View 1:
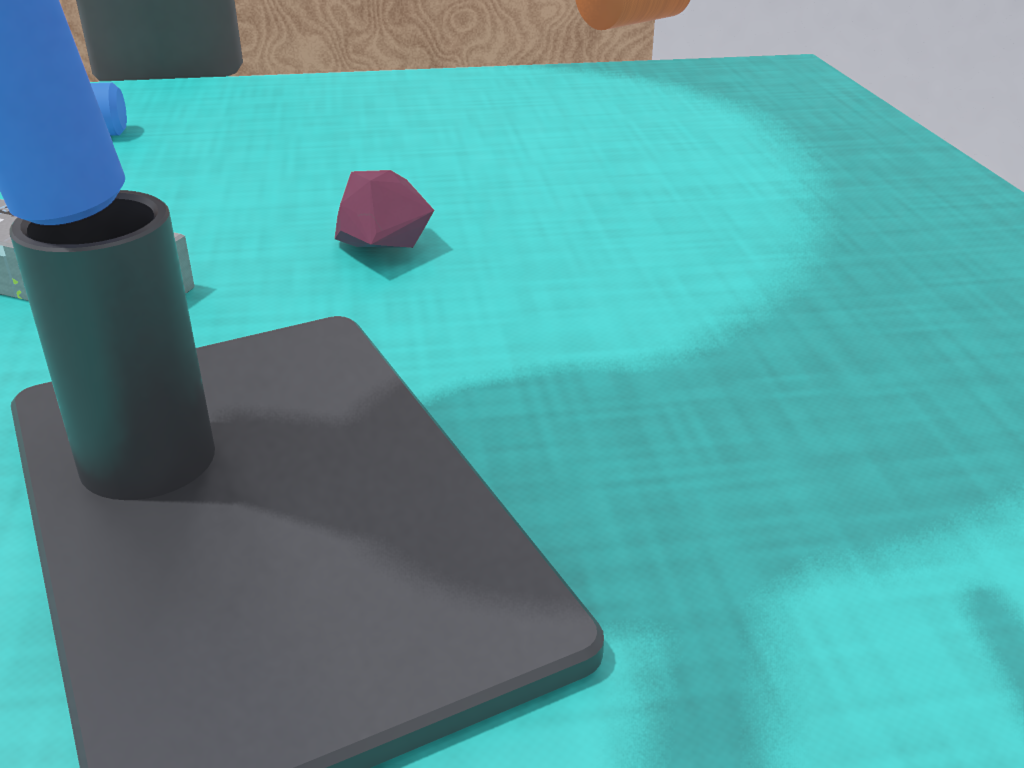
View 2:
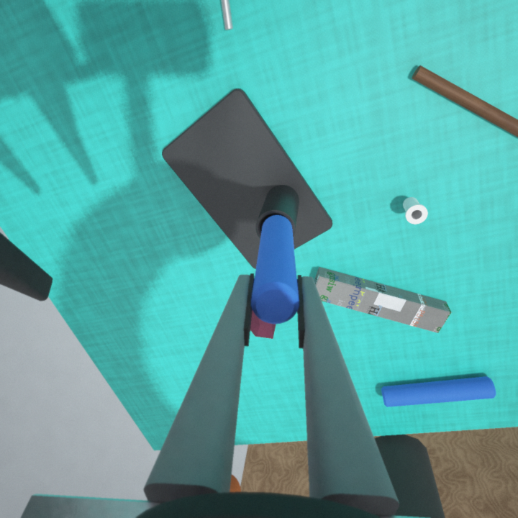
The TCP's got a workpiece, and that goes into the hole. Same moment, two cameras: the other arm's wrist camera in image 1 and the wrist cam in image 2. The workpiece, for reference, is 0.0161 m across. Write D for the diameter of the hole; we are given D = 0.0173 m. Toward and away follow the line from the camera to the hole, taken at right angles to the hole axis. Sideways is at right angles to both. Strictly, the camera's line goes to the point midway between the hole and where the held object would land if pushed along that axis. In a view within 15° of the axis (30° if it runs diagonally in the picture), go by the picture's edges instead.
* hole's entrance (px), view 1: (90, 217)
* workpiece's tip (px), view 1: (72, 202)
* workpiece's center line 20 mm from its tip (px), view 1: (14, 64)
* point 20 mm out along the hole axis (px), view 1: (57, 77)
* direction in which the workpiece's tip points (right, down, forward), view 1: [0.11, 0.78, 0.62]
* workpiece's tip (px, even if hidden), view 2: (277, 228)
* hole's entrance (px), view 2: (275, 228)
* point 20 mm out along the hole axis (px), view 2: (270, 245)
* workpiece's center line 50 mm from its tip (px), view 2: (276, 266)
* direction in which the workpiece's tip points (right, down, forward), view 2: [0.05, -0.39, 0.92]
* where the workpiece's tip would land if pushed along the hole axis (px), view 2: (277, 226)
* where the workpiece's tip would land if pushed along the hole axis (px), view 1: (76, 220)
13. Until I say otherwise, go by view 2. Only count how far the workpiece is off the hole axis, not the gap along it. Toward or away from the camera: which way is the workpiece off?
Toward the camera
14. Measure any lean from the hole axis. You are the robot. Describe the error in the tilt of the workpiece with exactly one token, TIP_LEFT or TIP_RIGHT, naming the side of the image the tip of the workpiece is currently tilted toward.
TIP_LEFT
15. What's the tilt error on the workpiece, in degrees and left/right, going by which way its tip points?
4° left
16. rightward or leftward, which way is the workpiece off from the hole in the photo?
rightward
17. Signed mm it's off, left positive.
-1 mm
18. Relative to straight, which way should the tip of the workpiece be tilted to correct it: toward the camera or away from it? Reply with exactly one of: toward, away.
toward
